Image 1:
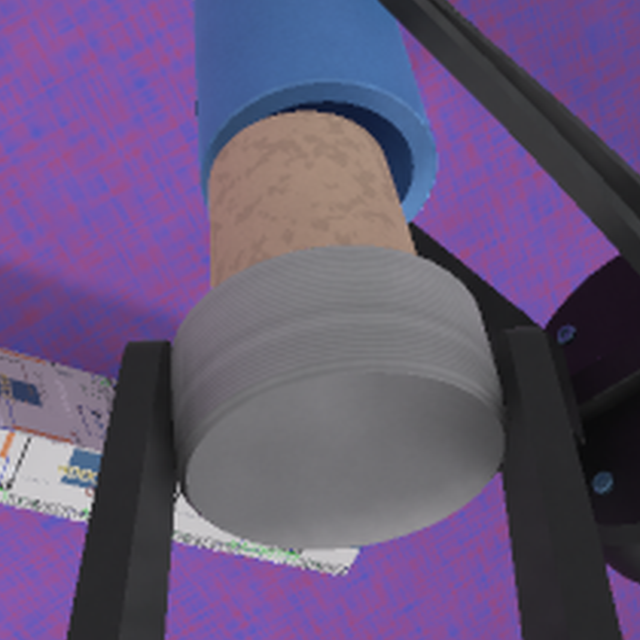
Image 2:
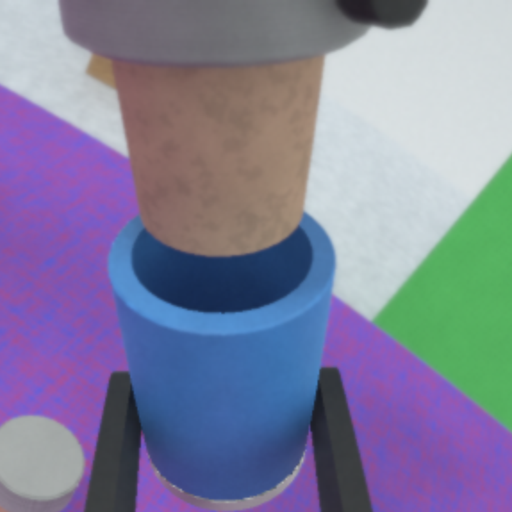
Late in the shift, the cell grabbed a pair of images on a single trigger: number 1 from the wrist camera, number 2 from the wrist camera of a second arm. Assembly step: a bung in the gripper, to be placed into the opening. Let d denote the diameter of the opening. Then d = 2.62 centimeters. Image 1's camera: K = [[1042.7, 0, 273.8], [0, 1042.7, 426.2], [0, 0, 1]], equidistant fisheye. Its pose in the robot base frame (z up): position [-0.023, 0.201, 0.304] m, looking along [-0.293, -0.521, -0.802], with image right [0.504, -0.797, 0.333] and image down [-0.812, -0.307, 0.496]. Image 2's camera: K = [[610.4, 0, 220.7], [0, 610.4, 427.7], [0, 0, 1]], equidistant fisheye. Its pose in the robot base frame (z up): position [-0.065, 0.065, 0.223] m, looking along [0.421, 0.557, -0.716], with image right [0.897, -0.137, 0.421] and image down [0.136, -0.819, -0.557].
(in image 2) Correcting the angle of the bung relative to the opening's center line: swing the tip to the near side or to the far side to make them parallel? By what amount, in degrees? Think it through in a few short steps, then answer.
If it were straight, the bung would be seen about 55° from end-on
It's seen about 54° from end-on
Its rear end leans 55 - 54 = 1° to the near side, so its tip points to the far side
Final answer: near side, 1 degree
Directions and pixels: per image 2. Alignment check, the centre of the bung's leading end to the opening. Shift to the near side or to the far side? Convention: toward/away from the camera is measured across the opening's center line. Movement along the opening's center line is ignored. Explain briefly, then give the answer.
Image 2: tip at (221, 202), opening at (221, 249)
Image 1: tip at (298, 182), opening at (319, 177)
Let g be the gap along the axis, d the offset away from image 2's camera, and s the offset to the right in image 2
s ≈ 0.1 mm
In image 2 it looks 6.8 mm out along the axis: 0.78 g + 0.63 d = 6.8
In image 1 it looks 0.1 mm out along the axis: 0.65 g - 0.61 d - 0.46 s = 0.1
Solving: g = 4.8 mm, d = 4.9 mm
Final answer: near side
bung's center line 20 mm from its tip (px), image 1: (317, 293)
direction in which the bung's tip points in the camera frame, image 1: [-0.10, -0.81, 0.57]
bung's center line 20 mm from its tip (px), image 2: (218, 78)
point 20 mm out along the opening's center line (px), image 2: (218, 126)
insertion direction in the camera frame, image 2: [0.02, 0.56, 0.83]
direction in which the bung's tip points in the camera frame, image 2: [0.02, 0.54, 0.84]
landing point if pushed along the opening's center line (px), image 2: (222, 229)
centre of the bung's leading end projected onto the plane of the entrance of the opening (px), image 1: (295, 159)
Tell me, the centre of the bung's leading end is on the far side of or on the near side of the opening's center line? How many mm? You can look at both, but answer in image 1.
near side, 3.9 mm
